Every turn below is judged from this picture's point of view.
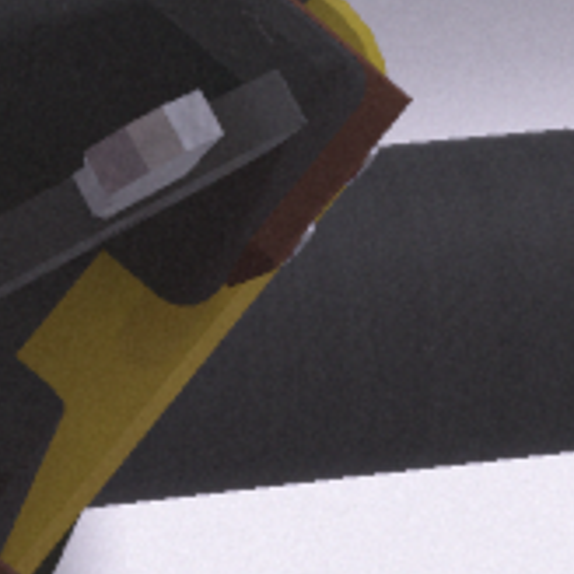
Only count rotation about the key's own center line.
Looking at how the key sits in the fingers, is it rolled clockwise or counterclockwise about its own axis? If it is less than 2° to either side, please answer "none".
Clockwise
